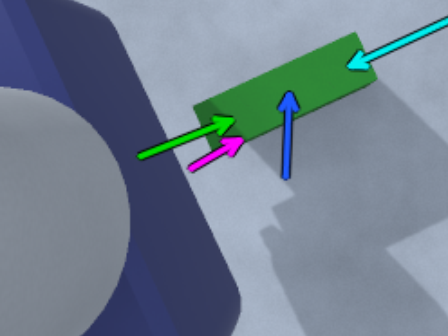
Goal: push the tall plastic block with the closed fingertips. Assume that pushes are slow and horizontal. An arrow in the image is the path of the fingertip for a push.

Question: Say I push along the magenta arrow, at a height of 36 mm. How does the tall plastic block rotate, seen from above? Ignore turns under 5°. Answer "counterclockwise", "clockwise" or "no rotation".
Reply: no rotation
